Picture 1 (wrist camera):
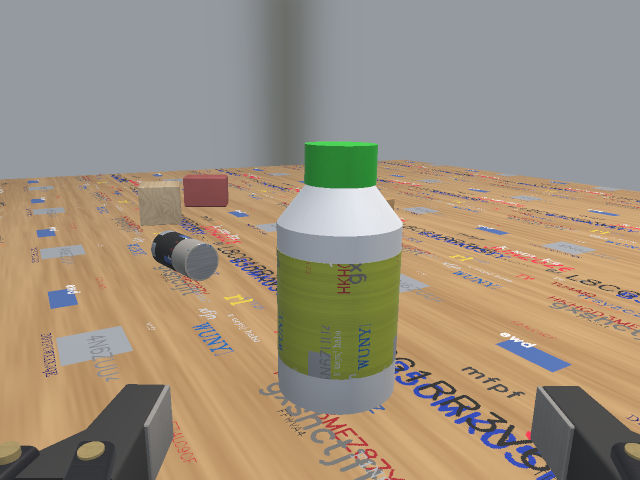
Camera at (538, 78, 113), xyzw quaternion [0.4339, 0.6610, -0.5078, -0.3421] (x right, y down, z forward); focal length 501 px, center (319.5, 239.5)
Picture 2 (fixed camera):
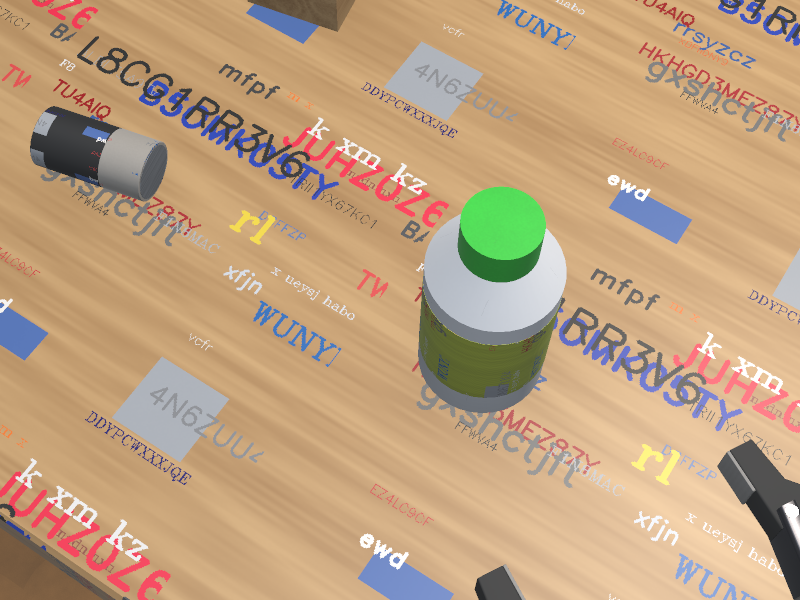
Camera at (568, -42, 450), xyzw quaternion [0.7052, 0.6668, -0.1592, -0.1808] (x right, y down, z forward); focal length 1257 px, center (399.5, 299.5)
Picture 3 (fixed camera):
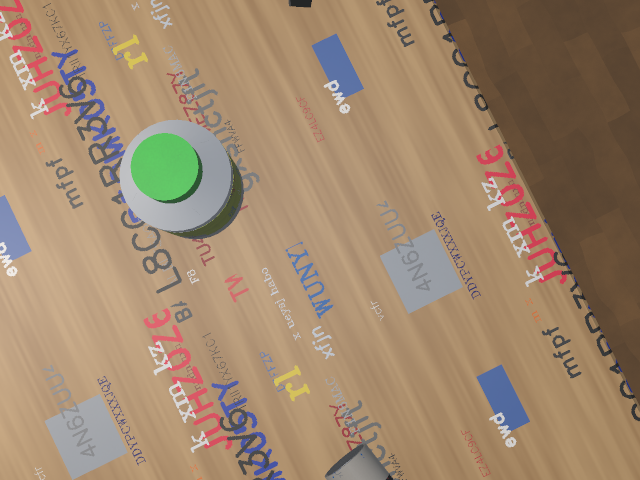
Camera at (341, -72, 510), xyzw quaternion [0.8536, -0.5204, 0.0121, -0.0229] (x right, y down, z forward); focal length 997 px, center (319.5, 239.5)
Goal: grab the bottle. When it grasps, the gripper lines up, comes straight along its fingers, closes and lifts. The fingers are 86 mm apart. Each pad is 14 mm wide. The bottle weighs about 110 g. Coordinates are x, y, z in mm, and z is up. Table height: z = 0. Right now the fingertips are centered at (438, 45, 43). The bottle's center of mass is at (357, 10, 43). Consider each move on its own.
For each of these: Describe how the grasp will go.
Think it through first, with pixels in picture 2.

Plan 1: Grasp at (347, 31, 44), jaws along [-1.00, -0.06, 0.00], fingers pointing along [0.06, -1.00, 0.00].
Open fingertips: (525, 181) and (565, 384)
Their height above the table: 44 mm
Way in: clear.
The fingers overlap it by 3 mm from their tips.
They only catch its edge, so the first finger pushes it aside.
Answer: A finger catches its edge, and pushes it aside.

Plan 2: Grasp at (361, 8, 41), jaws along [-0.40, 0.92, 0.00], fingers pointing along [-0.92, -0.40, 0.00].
Open fingertips: (380, 364) and (586, 271)
Their height above the table: 41 mm
Way in: clear.
The fingers overlap it by 22 mm from their tips.
Width at the pads: 48 mm
Once gripped, the pads press on it about 5° from head-on.
Weight: about 110 g
Center of mass: (489, 304)
The pads can hold that.
Answer: It's held firmly, and lifts cleanly.

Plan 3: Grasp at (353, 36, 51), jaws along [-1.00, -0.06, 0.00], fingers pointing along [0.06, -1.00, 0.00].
Open fingertips: (541, 183) and (583, 391)
Their height above the table: 51 mm
Way in: clear.
Between the pads: nothing. They close 1 mm short of it.
Answer: The fingers miss it, and close on air.
